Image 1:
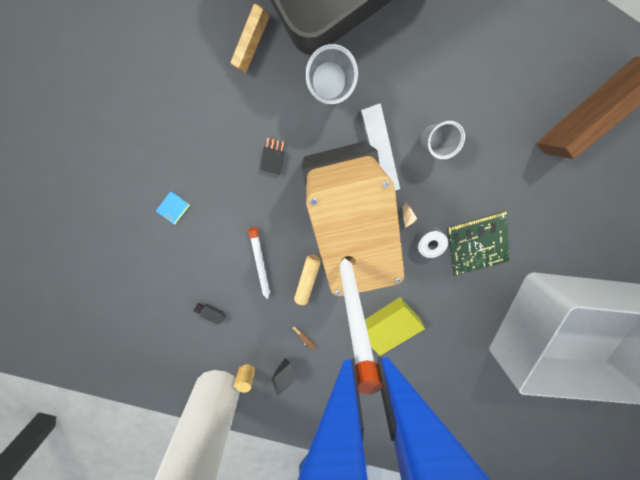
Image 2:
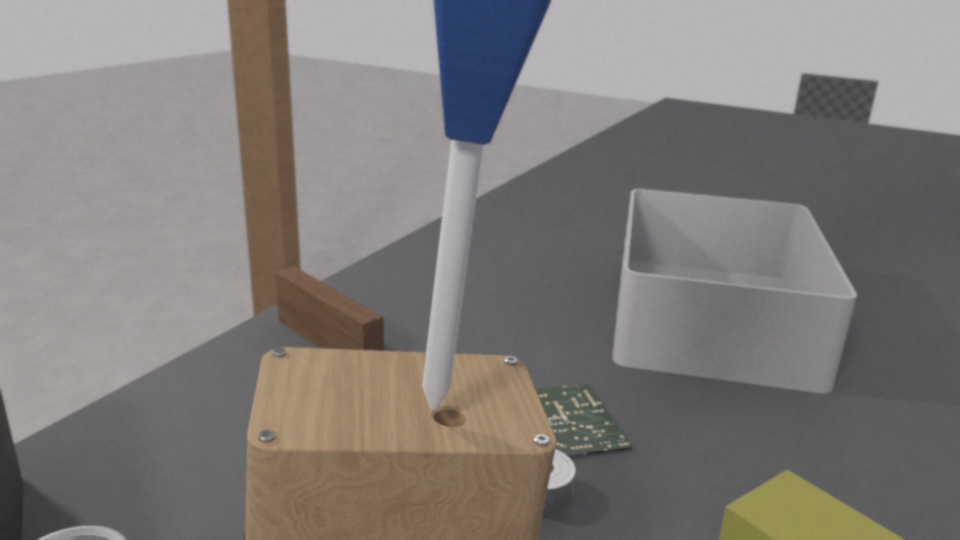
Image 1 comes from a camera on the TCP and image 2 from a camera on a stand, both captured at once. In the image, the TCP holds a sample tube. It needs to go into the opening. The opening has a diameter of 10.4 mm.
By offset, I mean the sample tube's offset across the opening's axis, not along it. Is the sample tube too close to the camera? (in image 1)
Yes.

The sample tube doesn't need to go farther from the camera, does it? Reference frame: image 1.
Yes, it does.

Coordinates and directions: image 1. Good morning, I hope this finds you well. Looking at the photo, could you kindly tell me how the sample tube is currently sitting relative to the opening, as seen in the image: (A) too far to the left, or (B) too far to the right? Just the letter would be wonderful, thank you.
A
